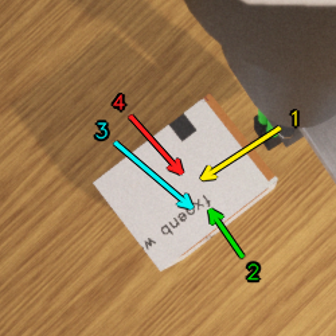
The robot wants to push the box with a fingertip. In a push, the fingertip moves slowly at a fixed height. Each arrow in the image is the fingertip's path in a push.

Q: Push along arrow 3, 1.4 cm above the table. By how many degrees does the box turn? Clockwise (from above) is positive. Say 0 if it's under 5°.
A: -26
